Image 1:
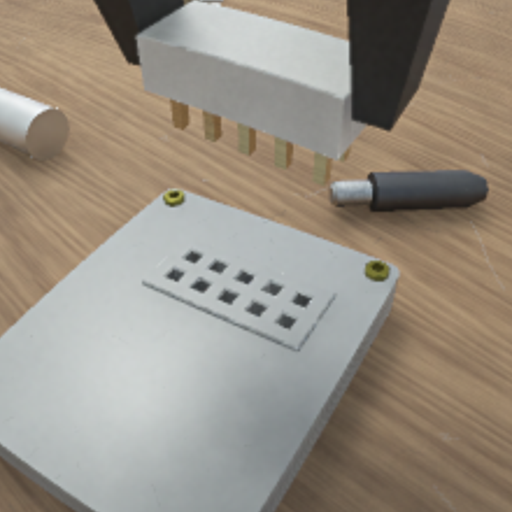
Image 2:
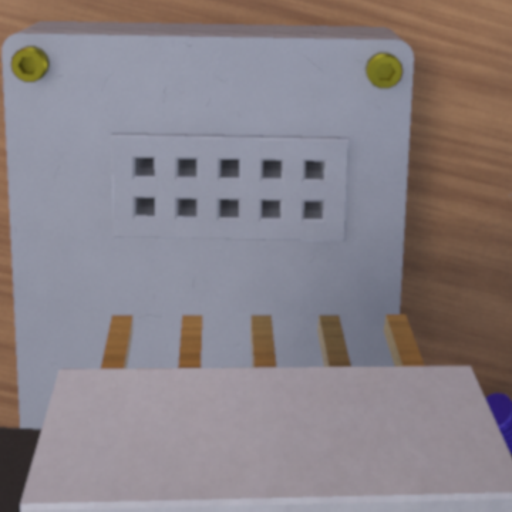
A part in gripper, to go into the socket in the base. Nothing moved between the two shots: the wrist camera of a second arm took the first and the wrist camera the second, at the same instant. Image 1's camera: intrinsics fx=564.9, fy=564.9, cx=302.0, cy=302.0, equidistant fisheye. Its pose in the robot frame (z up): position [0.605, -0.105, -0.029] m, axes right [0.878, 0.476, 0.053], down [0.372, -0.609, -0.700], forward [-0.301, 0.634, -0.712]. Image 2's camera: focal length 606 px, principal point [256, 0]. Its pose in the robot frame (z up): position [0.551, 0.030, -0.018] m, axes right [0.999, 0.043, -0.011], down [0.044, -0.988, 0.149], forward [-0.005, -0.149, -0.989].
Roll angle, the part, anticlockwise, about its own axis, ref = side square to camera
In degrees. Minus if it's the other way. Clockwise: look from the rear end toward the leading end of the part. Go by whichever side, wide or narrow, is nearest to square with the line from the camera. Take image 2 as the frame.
-6.4
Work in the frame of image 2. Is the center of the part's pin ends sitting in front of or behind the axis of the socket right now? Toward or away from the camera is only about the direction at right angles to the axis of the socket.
In front
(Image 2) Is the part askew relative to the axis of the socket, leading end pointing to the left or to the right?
Left
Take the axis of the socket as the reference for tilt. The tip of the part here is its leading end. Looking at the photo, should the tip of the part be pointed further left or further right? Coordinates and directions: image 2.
It should be pointed further right.
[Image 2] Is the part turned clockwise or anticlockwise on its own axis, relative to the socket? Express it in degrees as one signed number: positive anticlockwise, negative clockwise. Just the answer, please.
-2.0
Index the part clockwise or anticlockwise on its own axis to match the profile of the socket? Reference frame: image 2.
Anticlockwise
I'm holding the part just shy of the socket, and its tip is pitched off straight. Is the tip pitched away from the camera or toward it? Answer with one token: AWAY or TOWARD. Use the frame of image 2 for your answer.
TOWARD
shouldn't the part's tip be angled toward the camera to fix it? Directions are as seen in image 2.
no
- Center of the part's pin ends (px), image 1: [258, 139]
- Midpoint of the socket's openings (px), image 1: [236, 286]
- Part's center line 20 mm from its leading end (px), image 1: [258, 51]
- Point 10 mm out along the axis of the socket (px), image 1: [235, 255]
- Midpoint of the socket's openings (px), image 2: [229, 189]
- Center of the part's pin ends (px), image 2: [258, 349]
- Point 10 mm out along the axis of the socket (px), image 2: [226, 216]
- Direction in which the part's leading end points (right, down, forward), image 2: [-0.06, -0.29, 0.95]
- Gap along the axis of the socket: 42.3 mm
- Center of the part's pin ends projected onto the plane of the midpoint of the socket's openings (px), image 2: [260, 188]
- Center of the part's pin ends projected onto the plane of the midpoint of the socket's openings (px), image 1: [258, 293]
